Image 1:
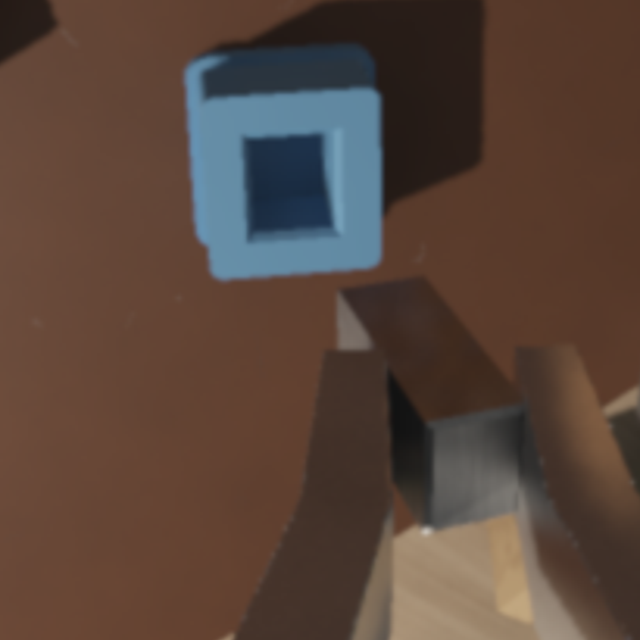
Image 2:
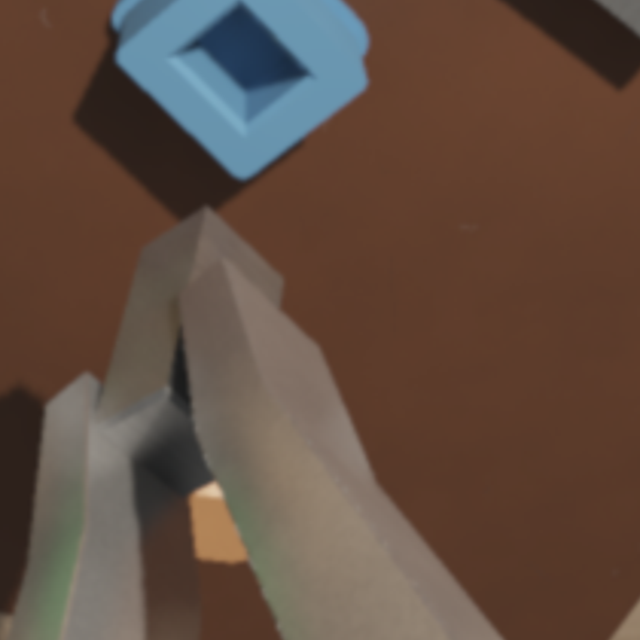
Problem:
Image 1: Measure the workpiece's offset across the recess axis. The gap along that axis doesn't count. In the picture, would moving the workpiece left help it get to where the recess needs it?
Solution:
Yes
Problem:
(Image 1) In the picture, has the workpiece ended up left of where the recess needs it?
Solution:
No
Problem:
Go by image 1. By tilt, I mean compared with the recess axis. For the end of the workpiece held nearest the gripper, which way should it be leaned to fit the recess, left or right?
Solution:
left
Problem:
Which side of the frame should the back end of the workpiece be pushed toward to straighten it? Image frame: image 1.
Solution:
Left
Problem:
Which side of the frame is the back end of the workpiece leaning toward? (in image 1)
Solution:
Right
